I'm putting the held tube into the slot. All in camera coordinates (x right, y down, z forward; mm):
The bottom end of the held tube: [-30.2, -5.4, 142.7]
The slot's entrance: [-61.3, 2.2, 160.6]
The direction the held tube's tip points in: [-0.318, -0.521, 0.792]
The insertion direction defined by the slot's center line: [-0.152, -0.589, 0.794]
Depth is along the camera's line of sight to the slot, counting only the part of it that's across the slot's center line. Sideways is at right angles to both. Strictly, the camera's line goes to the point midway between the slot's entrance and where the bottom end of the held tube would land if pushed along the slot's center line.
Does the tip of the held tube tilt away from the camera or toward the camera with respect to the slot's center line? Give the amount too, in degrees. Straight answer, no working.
6° away
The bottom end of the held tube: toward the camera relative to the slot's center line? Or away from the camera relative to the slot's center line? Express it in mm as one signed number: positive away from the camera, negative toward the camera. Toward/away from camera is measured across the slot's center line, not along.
-24.5
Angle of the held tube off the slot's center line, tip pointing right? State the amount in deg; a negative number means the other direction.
-9
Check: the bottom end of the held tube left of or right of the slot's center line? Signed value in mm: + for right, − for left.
+23.2
